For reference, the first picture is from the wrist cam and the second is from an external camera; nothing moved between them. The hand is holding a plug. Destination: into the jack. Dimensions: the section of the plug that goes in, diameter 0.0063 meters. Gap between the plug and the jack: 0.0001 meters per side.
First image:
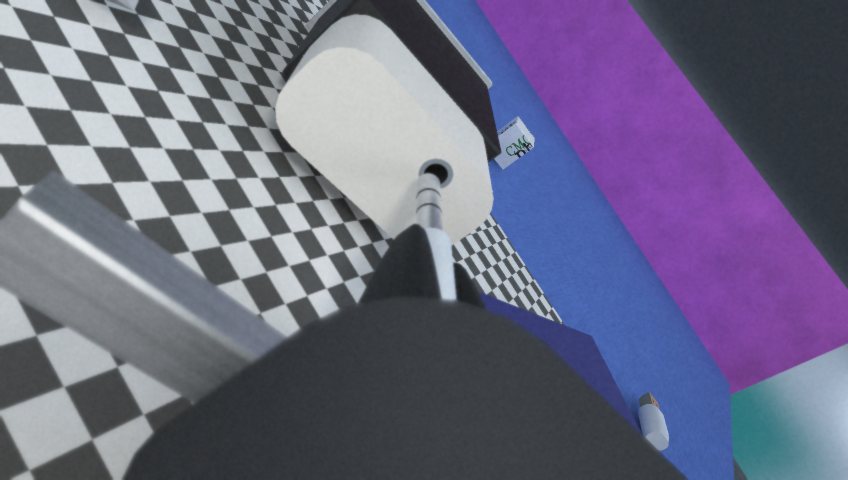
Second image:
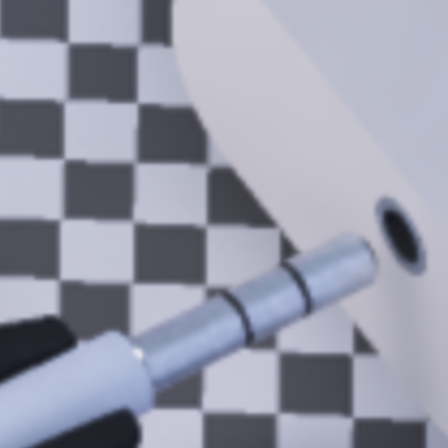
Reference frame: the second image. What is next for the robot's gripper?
Shift the plug 2.2 mm to the near side. Then slide it straight in.
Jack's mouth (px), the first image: x=435, y=174
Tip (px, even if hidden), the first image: x=427, y=182
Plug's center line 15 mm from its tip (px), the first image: x=428, y=211
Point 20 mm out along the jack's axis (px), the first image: x=436, y=213
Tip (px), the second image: x=366, y=254
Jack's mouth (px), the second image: x=401, y=236
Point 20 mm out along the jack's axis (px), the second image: x=244, y=318
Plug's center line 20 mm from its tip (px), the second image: x=208, y=332
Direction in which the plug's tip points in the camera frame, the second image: [0.86, -0.43, 0.27]
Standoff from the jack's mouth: 3.6 mm
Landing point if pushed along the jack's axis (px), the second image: x=394, y=239
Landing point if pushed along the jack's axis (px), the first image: x=428, y=176
